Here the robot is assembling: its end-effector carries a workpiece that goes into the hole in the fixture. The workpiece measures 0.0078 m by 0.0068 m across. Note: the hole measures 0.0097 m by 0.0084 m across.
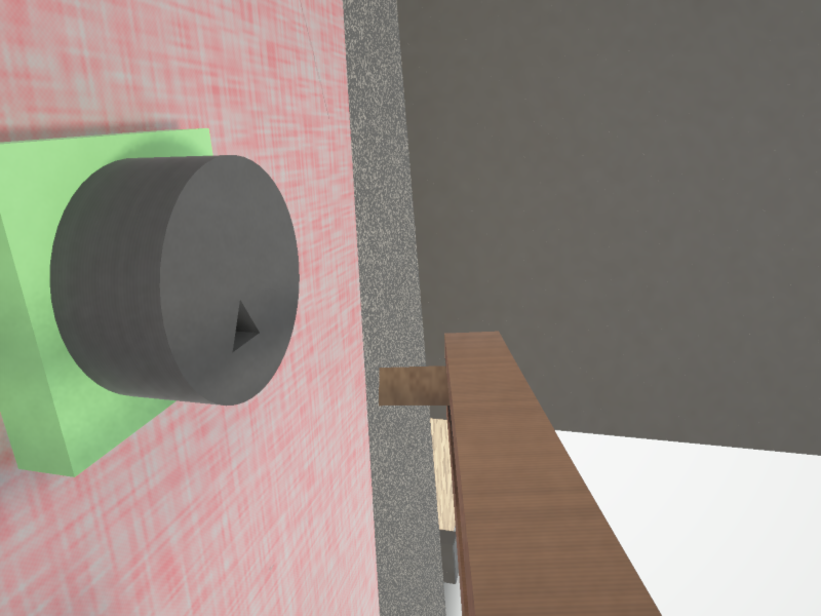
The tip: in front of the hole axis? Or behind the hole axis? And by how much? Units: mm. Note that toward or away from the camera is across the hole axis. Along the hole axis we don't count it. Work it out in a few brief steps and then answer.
Tip at (382, 387), hole at (244, 328)
Gap along the axis ≈ 20.0 mm
Pushed straight in, it lands at (295, 380)
Its miss has a component of 55.6 px away from the viewer
Scale that way ≈ 2.43 px/mm
Offset = 55.6 / 2.43 = 22.9 mm
Answer: behind, 22.9 mm

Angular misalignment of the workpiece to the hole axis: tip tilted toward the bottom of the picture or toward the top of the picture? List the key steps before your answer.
Tip at (382, 387)
10 mm back along its center line: (428, 386)
If it were straight, that would be at (428, 391)
The difference has a component of 4.6 px toward the top of the picture
At about 4.91 px/mm, that's 4.6 / 4.91 = 0.9 mm
Its back end leans asin(0.9 / 10) = 5° that way, so its tip points toward the bottom of the picture
Answer: down

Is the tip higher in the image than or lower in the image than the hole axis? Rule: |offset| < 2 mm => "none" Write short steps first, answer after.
Tip at (382, 387), hole at (244, 328)
Gap along the axis ≈ 20.0 mm
Pushed straight in, it lands at (295, 380)
Its miss has a component of 47.8 px toward the bottom of the picture
Scale that way ≈ 5.0 px/mm
Offset = 47.8 / 5.0 = 9.6 mm
Answer: lower
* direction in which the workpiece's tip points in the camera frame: [-0.96, 0.06, 0.29]
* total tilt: 6 degrees
